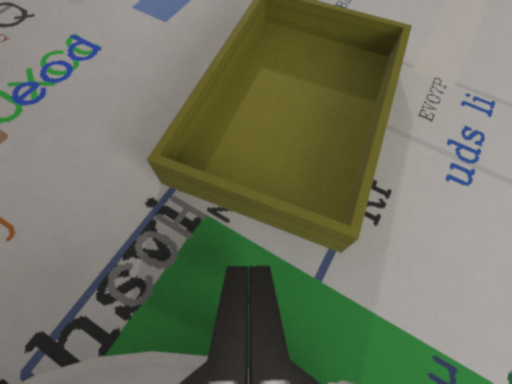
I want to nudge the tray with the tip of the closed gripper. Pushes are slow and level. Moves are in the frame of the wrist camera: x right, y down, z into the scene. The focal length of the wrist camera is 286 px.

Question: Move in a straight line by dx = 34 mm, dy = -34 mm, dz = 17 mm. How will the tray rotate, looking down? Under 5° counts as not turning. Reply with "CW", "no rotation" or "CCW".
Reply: CCW

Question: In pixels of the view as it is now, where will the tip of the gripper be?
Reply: (325, 194)

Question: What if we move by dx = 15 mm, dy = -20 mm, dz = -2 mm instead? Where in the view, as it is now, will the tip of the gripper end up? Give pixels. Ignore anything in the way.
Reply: (288, 233)
